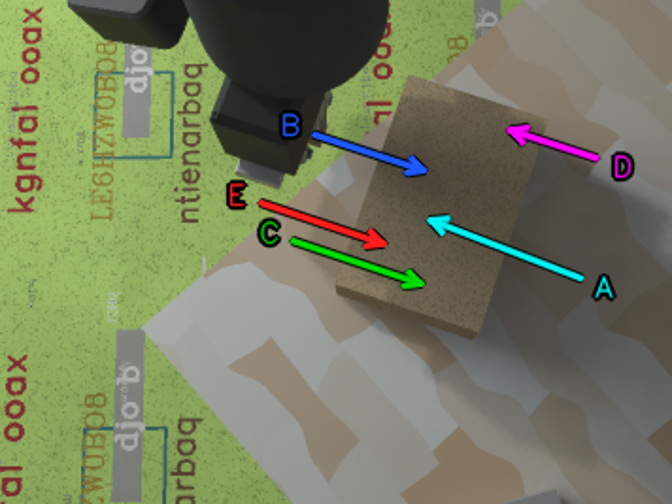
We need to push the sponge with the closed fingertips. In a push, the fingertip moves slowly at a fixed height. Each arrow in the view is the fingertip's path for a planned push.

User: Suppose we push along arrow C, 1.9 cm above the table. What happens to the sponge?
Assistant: It slides, and turns counterclockwise by about 30° (seen from above).
